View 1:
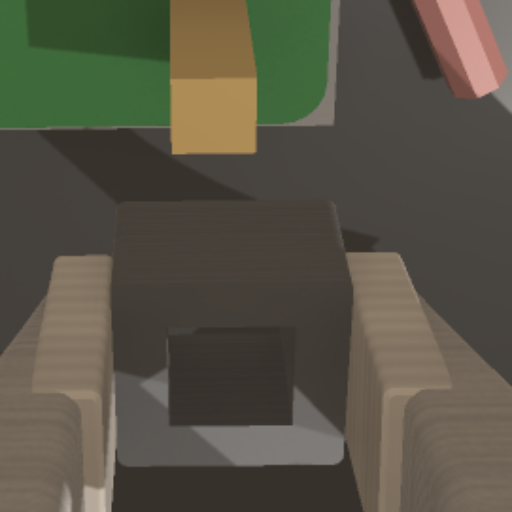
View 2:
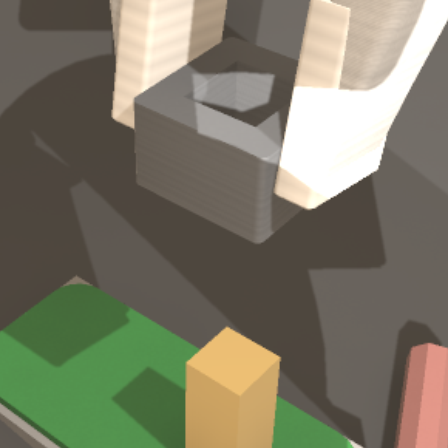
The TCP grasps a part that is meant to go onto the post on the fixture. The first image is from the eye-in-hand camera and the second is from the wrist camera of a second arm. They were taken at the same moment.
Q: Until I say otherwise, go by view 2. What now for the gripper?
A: It's lined up and straight, so guide it straight on.
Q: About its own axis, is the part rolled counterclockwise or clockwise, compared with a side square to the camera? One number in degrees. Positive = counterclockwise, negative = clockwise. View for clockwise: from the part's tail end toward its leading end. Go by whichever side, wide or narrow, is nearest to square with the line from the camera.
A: -35.2
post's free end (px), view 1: [213, 116]
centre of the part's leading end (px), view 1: [224, 288]
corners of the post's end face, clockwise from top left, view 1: [170, 79], [257, 77], [255, 152], [171, 154]
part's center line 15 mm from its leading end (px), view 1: [230, 373]
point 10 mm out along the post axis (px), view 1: [216, 150]
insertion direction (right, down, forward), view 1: [0.01, -0.45, 0.89]
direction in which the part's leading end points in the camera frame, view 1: [0.01, -0.45, 0.89]
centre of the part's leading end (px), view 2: [241, 176]
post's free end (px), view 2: [233, 360]
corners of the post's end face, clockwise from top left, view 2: [185, 362], [226, 326], [280, 357], [239, 395]
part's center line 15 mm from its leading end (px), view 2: [245, 96]
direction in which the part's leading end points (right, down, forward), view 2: [0.07, 0.75, 0.65]
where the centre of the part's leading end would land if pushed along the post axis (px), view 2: [232, 358]
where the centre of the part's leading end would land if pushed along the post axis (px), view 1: [212, 115]
